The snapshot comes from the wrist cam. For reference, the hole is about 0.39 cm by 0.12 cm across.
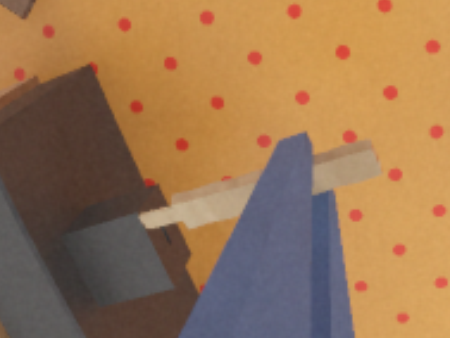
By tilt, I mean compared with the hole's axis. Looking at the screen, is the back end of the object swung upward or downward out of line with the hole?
downward
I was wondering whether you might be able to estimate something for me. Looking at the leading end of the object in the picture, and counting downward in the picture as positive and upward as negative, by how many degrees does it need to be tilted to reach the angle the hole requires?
+2°
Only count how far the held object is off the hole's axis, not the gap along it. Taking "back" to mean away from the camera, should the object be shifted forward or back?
back
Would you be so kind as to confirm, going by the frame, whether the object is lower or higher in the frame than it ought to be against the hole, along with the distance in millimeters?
Higher, 3 mm
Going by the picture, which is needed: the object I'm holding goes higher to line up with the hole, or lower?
lower
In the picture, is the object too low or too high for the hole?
It's too high in the picture.
